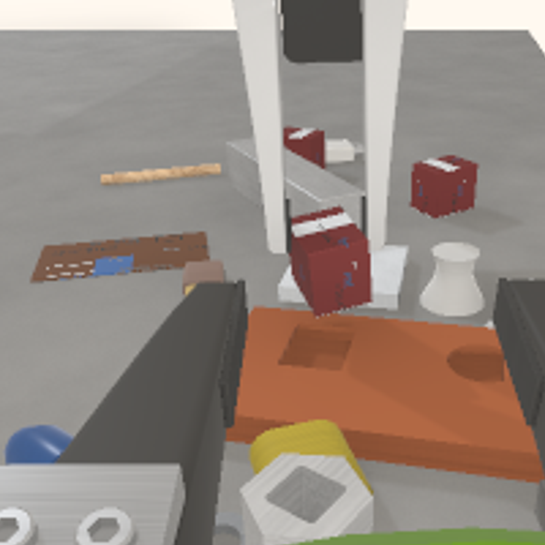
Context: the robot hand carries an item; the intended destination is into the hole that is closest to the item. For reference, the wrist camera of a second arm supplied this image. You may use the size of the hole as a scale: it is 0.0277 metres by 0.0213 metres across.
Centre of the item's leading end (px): (331, 290)
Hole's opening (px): (318, 345)
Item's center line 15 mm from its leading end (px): (327, 254)
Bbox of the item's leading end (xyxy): [294, 266, 371, 317]
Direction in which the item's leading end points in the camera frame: [0.10, 0.81, 0.58]
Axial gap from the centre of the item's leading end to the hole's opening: 12 mm
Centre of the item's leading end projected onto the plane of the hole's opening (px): (331, 320)
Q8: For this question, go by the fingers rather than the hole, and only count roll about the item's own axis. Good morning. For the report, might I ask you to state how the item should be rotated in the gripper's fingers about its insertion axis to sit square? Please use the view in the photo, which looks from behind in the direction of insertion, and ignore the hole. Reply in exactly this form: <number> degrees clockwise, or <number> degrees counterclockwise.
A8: 18.6 degrees clockwise
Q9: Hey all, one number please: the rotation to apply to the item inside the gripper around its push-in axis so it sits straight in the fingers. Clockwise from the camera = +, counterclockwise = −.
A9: 18.6°
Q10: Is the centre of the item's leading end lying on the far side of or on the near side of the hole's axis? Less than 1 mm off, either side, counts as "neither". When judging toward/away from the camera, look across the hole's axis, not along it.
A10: Far side
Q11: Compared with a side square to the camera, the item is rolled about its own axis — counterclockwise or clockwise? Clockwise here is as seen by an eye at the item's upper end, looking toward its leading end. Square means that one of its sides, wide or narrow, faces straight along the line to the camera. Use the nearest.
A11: Counterclockwise
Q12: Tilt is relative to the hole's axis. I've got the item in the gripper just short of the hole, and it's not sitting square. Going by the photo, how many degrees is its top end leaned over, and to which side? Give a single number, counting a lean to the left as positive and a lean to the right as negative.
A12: 4.2°
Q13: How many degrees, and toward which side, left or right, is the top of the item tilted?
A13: 4.2 degrees, left
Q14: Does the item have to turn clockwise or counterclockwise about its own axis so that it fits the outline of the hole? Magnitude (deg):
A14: Clockwise, 31.1 deg
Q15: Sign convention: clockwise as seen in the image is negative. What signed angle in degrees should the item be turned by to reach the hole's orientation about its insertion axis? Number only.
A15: -31.1
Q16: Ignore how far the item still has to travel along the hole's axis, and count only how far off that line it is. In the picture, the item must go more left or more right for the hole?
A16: More left
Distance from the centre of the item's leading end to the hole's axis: 18 mm
